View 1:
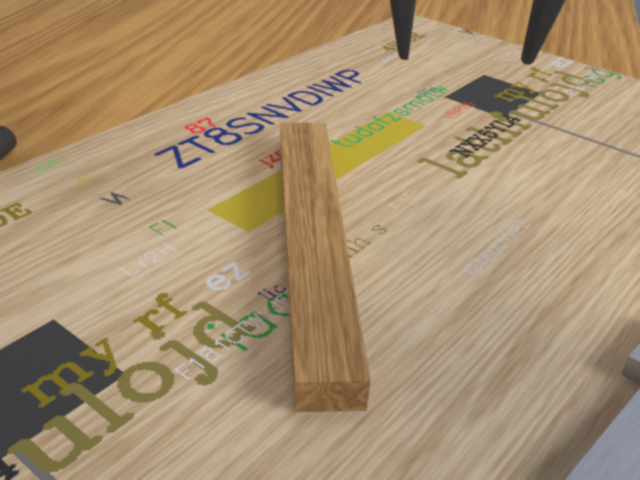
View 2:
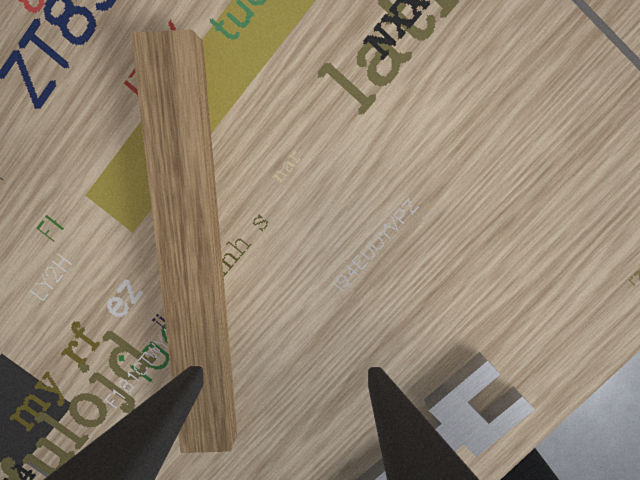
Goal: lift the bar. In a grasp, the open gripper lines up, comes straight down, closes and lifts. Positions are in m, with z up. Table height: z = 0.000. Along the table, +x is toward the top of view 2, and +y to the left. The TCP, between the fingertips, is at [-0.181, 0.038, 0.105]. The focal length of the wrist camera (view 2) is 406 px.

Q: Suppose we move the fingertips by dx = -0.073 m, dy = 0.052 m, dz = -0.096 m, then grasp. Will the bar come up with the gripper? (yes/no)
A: yes
